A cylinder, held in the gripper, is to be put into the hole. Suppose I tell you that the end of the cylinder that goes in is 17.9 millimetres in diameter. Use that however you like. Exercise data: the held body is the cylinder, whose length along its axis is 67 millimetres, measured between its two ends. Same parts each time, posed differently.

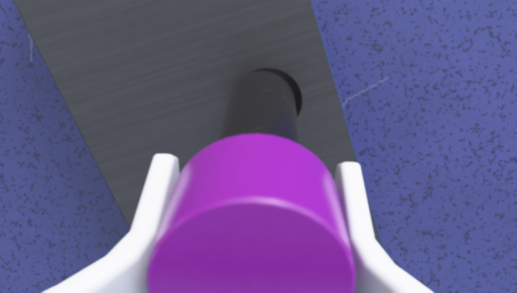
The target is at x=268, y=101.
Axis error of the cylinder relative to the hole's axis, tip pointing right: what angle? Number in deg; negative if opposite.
-2
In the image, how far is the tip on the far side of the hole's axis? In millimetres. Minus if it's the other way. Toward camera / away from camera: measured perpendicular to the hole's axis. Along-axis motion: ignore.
0
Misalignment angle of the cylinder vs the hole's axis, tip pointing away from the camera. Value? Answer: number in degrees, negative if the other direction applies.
-3
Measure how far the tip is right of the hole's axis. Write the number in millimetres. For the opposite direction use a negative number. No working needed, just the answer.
-2
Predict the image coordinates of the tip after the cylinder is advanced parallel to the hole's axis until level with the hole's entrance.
x=261, y=99

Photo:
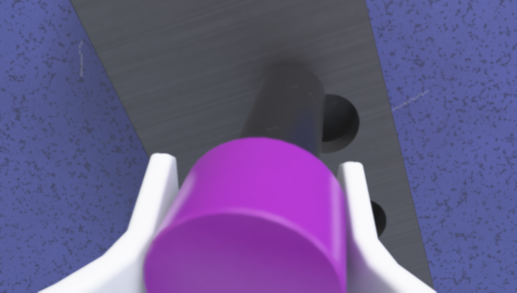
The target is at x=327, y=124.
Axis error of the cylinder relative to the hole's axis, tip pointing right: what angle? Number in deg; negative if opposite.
8
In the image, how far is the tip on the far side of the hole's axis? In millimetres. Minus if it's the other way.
-13
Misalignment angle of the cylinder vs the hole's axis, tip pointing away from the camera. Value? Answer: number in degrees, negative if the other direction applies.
-1
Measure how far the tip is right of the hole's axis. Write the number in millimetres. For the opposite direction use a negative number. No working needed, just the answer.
-8
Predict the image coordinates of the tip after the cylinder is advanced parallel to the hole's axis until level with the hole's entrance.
x=290, y=89

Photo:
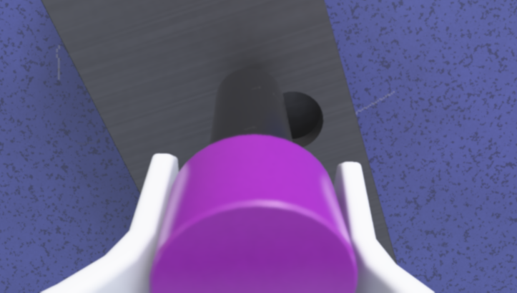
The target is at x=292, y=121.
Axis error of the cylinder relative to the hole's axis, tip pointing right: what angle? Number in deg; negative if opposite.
-2
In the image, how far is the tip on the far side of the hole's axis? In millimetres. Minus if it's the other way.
-11
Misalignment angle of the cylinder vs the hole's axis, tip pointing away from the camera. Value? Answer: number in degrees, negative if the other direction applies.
-3
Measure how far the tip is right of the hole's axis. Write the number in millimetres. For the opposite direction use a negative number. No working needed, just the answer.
-12
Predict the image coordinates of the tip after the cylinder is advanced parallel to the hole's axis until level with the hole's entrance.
x=250, y=86

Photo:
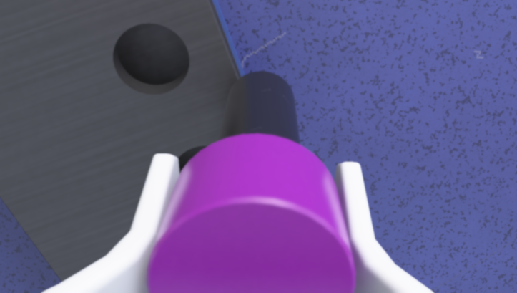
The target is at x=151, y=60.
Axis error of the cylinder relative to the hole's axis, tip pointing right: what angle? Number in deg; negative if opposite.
8
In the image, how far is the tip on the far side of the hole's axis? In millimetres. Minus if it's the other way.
12
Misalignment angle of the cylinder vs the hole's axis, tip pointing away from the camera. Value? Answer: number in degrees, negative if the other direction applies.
0
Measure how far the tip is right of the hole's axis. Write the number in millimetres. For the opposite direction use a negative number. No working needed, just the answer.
27
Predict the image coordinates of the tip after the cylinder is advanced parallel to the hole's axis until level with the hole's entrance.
x=259, y=98

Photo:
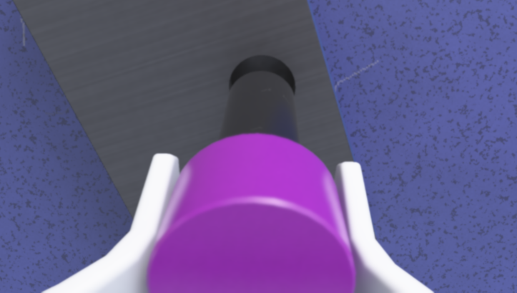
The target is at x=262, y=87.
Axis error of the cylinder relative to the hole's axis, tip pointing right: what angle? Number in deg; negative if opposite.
0
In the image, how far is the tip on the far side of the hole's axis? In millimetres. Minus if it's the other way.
2
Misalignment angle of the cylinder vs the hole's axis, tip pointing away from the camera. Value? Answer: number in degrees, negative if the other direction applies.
0
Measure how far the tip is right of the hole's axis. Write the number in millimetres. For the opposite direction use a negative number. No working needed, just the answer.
0
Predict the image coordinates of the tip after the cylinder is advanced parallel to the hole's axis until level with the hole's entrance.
x=261, y=93

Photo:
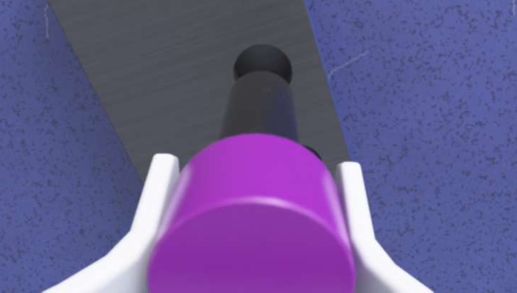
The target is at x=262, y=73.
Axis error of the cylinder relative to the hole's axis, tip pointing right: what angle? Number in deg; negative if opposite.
0
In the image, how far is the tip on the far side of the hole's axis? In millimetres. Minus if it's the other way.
0
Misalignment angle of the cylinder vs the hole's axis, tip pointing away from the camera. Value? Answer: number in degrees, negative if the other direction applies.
0
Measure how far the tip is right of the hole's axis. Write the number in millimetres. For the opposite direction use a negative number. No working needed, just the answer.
0
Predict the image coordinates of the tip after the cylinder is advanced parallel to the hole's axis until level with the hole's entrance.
x=262, y=73

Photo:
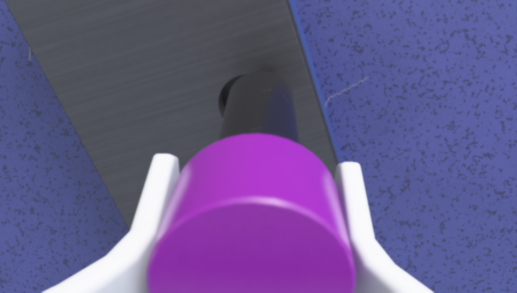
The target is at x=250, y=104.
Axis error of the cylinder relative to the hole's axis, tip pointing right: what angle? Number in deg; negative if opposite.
-2
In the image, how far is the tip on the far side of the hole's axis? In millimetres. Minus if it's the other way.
-5
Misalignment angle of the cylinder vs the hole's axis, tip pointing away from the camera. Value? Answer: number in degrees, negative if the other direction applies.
0
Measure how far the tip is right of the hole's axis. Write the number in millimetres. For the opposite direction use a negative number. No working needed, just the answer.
3
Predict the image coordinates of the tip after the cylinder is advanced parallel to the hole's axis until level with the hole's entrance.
x=263, y=88

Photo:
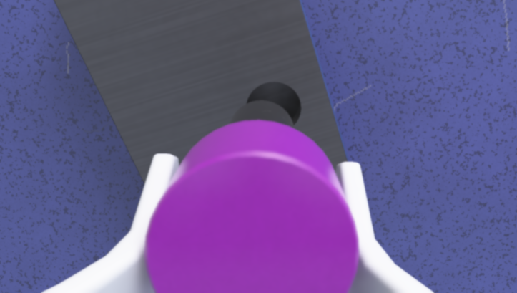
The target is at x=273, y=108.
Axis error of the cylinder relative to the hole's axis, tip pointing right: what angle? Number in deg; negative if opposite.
0
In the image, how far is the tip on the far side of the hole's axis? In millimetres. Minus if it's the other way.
-4
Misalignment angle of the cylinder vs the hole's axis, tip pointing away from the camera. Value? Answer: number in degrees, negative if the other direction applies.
9
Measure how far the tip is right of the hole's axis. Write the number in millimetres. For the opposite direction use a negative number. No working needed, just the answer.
-4
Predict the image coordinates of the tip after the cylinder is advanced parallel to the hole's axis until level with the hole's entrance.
x=263, y=96
